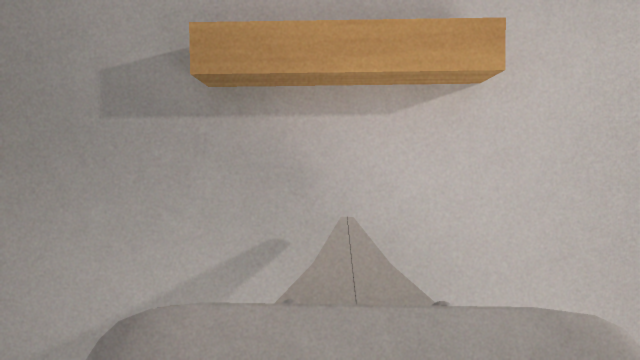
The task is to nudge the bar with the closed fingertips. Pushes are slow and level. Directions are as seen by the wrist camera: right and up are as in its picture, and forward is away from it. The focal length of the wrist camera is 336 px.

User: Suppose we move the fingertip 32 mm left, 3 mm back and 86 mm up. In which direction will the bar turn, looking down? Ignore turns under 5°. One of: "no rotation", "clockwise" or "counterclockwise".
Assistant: clockwise

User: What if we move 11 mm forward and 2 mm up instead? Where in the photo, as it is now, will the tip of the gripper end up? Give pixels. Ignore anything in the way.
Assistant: (344, 213)

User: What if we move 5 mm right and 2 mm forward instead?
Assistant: (359, 220)

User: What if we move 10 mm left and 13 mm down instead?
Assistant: (322, 250)
